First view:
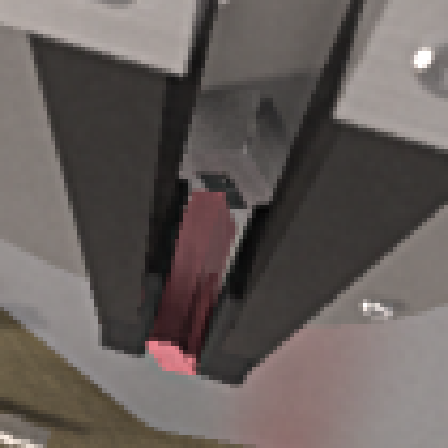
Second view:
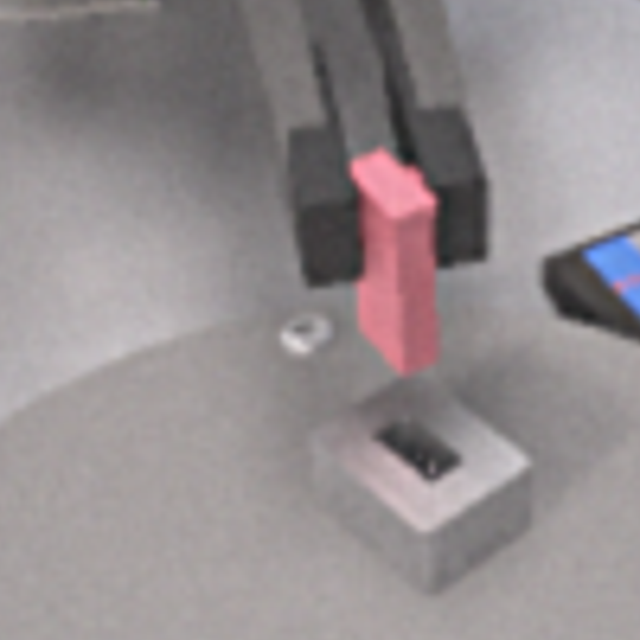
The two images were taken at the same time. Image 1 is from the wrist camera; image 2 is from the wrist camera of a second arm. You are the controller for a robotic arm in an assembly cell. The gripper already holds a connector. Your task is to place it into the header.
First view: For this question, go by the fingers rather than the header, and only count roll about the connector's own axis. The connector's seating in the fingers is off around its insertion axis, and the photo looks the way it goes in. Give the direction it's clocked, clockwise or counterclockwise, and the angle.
counterclockwise, 20.8°
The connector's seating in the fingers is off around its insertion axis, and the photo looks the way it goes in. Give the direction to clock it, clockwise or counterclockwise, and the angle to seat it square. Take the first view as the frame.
clockwise, 20.8°
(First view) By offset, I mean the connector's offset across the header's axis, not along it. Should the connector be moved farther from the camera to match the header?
Yes
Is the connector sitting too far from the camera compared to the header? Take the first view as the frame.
No
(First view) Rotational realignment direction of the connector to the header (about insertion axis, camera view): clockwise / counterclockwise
counterclockwise
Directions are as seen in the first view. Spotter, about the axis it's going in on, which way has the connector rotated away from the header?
Clockwise
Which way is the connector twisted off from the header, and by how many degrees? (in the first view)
Clockwise, 9.0°
